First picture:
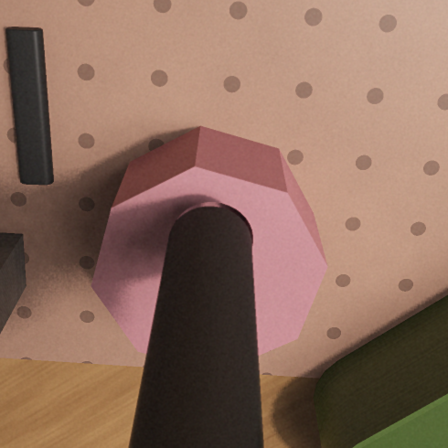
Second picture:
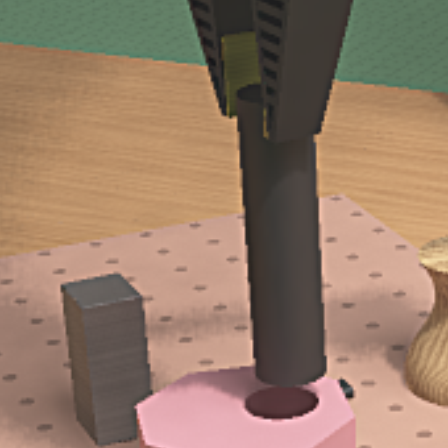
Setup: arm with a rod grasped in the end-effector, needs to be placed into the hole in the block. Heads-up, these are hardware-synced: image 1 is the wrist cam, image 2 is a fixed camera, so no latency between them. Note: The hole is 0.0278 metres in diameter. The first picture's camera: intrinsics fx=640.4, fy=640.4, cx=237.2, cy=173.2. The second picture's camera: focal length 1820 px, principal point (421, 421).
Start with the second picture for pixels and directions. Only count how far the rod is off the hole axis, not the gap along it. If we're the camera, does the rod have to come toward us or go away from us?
toward us

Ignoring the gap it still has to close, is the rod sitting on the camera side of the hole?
No

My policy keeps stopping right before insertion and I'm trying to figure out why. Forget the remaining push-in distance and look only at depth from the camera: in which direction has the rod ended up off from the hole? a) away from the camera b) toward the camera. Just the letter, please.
a

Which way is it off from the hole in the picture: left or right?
Right
